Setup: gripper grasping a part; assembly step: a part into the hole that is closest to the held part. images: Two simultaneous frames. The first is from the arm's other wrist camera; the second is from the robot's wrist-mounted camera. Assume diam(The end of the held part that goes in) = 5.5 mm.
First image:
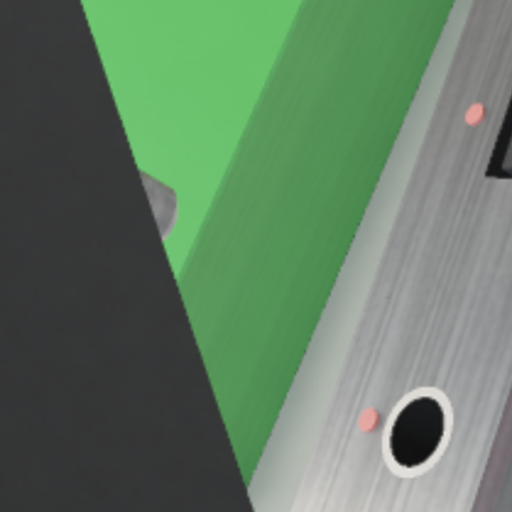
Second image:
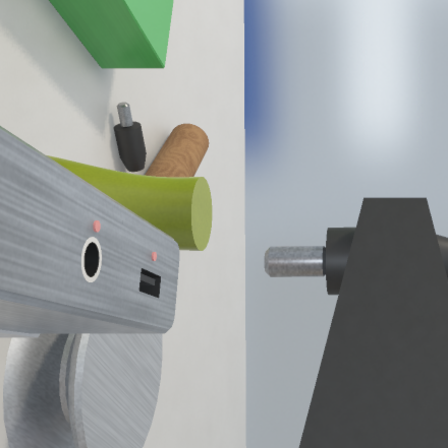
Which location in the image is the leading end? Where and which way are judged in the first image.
(162, 223)
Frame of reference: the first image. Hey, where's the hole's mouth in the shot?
(417, 431)
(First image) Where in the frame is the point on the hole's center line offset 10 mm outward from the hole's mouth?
(325, 381)
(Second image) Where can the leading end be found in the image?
(266, 261)
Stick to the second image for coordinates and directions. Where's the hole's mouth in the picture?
(91, 259)
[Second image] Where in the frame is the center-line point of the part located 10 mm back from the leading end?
(322, 261)
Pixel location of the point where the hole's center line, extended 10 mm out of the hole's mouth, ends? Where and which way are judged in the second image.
(150, 259)
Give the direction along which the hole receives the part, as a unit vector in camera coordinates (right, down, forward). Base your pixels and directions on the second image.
[-1.00, 0.00, 0.00]
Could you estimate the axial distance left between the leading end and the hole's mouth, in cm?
2.9
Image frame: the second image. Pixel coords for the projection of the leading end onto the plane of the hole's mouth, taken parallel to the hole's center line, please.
(103, 261)
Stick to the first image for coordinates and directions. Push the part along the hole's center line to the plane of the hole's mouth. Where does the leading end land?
(431, 377)
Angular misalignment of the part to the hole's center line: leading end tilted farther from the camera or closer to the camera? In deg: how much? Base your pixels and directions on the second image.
1 deg closer
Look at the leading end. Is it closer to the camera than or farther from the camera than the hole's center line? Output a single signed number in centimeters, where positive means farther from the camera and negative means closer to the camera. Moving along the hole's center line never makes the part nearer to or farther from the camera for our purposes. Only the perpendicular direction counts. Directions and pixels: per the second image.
0.5
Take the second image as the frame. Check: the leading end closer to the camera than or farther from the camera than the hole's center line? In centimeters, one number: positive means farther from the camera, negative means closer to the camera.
0.5
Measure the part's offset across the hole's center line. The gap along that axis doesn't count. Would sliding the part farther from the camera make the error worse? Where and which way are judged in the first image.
Yes
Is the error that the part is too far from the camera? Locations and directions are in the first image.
Yes
